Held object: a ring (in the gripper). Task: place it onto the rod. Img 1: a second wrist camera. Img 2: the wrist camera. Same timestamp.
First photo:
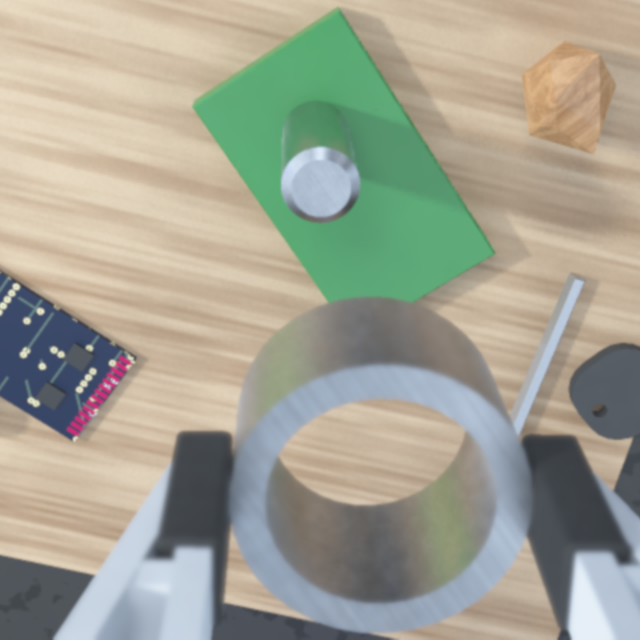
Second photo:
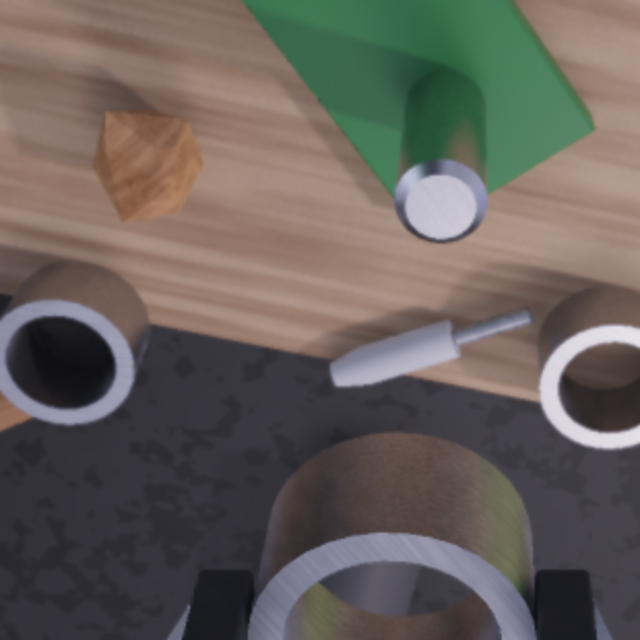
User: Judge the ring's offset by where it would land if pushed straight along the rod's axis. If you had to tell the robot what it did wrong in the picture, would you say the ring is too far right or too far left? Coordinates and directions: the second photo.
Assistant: I'd say it's too far left.
